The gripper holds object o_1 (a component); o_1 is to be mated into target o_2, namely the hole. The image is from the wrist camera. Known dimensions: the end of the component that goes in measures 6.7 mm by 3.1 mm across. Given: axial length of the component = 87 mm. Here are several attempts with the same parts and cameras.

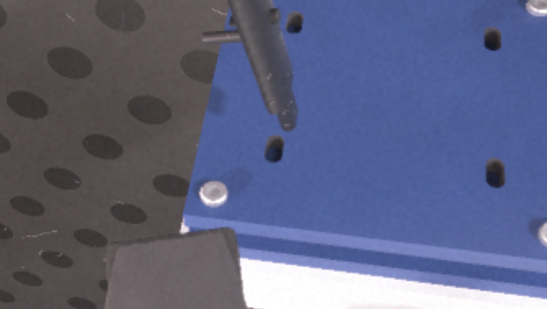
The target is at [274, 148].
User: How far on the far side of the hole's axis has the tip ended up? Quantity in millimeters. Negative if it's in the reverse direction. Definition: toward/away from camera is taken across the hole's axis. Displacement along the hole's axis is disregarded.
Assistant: -1.9
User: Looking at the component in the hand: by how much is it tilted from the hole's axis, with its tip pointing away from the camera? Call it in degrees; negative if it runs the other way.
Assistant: -0.2
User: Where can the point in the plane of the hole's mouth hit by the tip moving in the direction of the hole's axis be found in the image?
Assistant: [287, 156]
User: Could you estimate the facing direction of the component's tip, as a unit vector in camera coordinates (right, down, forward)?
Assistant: [0.32, 0.57, 0.76]

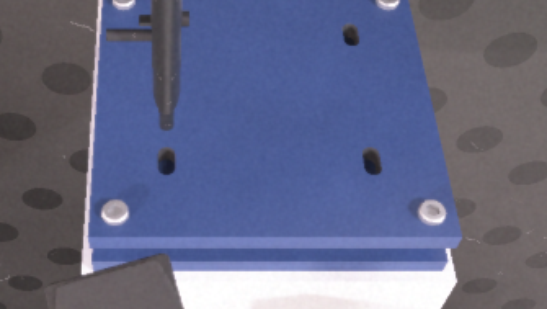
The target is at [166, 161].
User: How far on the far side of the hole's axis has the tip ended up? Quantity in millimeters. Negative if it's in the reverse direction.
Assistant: 0.0
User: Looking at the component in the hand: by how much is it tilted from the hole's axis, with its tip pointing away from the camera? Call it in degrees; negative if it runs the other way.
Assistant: 0.0
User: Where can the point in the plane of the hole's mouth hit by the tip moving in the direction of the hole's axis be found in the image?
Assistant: [166, 161]
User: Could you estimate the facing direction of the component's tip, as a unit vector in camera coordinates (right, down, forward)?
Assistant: [0.00, 0.57, 0.82]

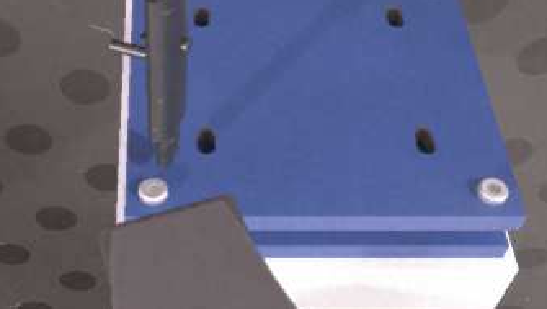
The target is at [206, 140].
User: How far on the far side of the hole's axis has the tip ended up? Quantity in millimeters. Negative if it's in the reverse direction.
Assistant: -7.4
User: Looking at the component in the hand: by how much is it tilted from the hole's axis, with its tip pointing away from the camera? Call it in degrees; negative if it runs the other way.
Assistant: -5.7
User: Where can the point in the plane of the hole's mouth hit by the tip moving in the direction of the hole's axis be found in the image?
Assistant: [167, 167]
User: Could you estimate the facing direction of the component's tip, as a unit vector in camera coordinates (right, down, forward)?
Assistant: [0.00, 0.69, 0.72]

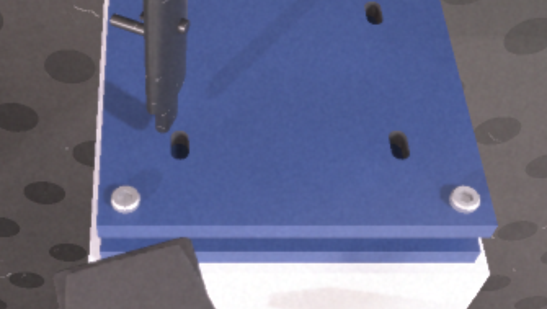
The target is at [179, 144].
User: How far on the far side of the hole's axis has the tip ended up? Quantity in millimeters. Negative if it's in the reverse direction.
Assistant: 3.2
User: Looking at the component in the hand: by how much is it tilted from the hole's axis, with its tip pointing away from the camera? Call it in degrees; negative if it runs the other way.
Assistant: -0.7
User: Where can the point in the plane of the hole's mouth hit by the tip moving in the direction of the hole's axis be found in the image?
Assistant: [166, 132]
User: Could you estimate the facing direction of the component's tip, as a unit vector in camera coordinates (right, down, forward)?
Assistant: [0.00, 0.58, 0.82]

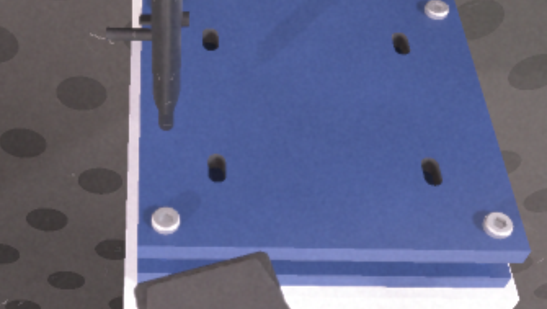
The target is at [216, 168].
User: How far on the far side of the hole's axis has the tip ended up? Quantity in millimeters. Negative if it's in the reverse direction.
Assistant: 5.4
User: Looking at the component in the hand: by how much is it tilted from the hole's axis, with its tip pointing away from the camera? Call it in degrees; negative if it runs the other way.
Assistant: 2.4
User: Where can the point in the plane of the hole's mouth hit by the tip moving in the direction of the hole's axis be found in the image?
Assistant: [165, 142]
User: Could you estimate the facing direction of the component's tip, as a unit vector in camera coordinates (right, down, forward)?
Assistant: [0.00, 0.57, 0.82]

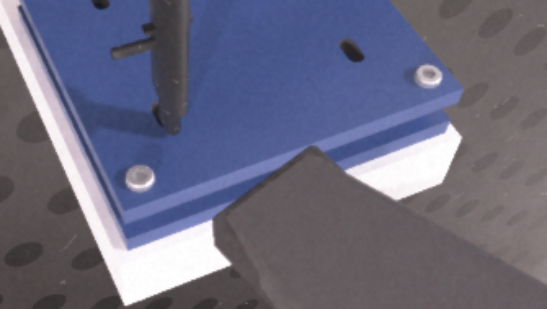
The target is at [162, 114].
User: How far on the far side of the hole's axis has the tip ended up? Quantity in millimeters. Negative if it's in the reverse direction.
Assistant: -3.8
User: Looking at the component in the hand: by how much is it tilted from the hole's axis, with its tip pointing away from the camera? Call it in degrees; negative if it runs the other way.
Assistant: 0.0
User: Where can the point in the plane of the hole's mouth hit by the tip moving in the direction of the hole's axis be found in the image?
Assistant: [169, 128]
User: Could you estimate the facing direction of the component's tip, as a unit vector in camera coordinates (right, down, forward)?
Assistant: [0.01, 0.59, 0.81]

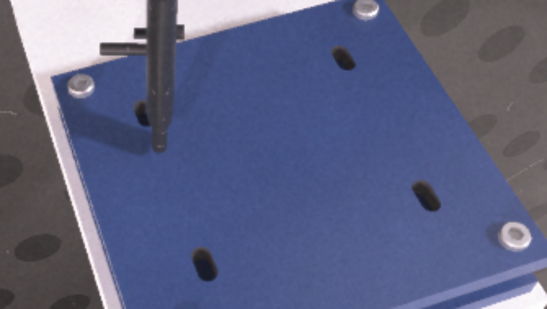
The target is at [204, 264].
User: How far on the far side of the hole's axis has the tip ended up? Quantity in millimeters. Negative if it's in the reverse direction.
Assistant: 26.9
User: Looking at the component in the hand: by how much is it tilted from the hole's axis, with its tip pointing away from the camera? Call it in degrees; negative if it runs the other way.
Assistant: -5.0
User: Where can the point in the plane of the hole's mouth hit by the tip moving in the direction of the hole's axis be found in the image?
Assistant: [160, 147]
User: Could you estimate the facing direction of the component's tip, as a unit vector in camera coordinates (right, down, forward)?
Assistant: [-0.02, 0.64, 0.77]

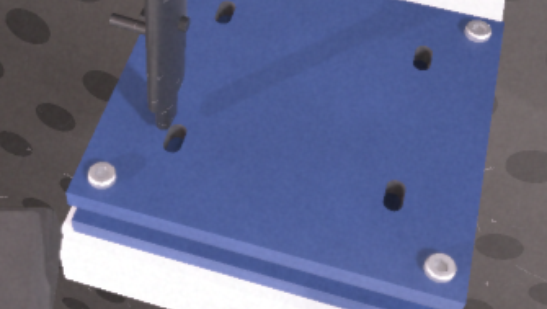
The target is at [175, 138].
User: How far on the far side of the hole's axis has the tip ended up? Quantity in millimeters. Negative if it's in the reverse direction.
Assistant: 3.2
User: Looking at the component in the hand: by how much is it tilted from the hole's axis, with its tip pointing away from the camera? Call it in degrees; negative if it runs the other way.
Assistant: 0.0
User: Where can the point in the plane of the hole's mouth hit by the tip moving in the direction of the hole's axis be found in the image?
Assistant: [166, 125]
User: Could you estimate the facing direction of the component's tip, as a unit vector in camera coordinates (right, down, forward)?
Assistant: [0.00, 0.57, 0.82]
